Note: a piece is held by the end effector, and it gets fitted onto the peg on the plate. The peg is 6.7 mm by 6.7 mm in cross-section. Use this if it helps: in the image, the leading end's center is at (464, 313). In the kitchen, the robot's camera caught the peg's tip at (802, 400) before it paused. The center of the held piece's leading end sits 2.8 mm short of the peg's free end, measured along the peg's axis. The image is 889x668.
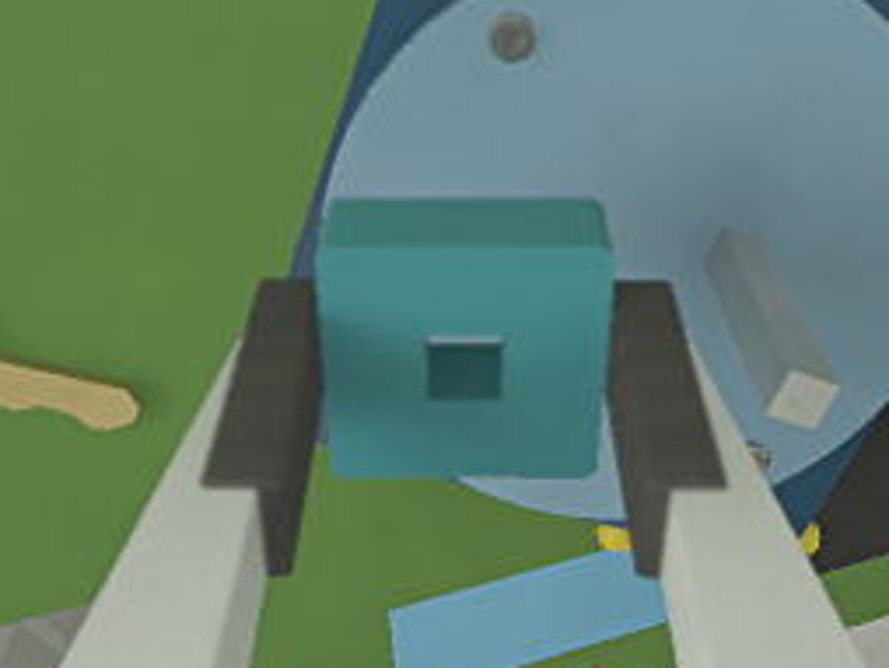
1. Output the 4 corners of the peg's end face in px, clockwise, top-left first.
(791, 370), (840, 386), (814, 429), (765, 414)
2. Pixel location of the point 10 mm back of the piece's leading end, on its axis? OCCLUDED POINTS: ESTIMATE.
(464, 364)
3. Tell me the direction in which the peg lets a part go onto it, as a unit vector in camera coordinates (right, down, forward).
[-0.02, -0.48, 0.88]
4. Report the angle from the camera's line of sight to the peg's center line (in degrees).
37.1°
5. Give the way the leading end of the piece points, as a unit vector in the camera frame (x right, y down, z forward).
[0.00, -0.53, 0.85]
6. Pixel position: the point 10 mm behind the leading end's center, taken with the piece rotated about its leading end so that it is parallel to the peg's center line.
(466, 359)
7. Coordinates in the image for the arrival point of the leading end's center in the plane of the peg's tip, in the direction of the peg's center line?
(464, 301)
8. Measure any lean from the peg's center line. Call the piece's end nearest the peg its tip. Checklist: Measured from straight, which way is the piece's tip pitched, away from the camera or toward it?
The tip is pitched 3.0° toward the camera.
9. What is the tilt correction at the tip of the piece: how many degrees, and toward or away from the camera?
3.0° away from the camera
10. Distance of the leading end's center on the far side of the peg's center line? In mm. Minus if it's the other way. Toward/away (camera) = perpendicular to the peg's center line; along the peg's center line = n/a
-25
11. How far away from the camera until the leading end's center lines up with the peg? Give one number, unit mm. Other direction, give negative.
25
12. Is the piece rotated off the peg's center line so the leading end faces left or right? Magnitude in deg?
Right, 1.8°
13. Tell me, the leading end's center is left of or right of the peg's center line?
Left
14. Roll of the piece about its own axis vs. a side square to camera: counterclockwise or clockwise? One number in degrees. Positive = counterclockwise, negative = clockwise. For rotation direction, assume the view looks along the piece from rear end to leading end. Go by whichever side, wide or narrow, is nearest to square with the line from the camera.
0.0
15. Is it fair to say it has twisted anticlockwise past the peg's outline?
Yes
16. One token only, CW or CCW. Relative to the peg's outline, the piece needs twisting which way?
CW
